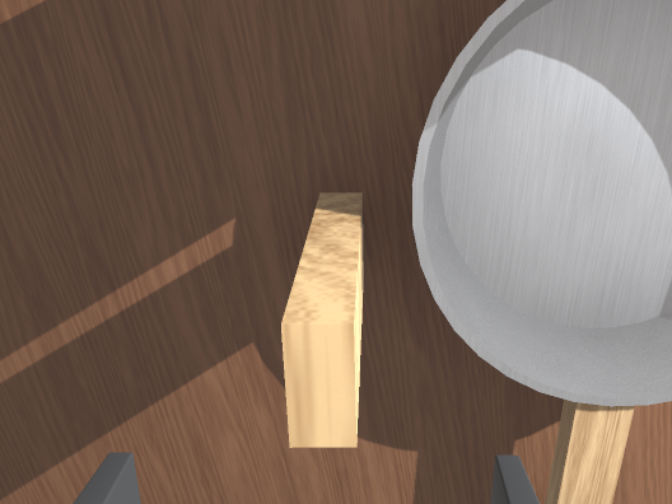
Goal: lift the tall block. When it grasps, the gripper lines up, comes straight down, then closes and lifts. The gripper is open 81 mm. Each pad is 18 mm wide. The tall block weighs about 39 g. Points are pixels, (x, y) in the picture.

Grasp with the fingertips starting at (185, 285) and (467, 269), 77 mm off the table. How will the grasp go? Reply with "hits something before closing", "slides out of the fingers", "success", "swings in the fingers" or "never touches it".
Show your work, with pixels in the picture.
Way in: clear.
The fingers overlap it by 42 mm from their tips.
Width at the pads: 16 mm
Once gripped, the pads press on it head-on.
Weight: about 39 g
Center of mass: (334, 291), 12 mm horizontally from the middle of where it's gripped
The pads can hold that.
Answer: success
